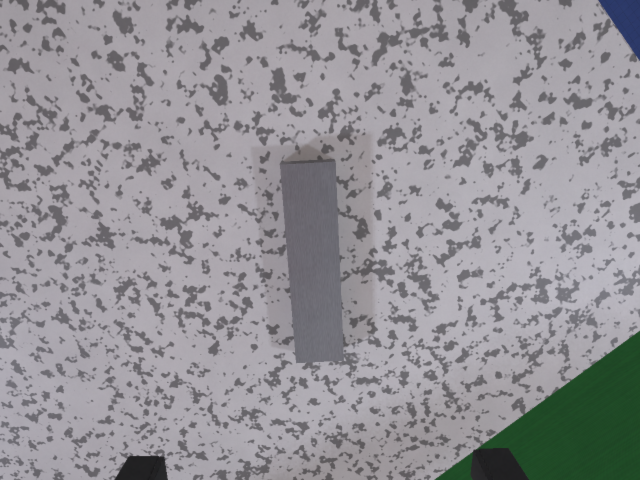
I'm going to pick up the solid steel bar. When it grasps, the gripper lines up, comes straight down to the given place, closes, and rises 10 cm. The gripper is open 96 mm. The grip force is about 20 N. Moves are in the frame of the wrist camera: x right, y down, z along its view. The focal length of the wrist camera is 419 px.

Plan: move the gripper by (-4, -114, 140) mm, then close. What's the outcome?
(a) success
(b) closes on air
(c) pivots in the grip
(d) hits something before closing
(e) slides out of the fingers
c

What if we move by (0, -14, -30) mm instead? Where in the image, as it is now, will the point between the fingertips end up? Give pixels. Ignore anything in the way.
(319, 474)

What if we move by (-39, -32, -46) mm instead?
(128, 428)

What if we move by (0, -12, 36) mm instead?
(319, 386)

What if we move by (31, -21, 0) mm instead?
(419, 398)

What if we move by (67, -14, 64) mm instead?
(464, 361)

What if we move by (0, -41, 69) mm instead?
(319, 302)
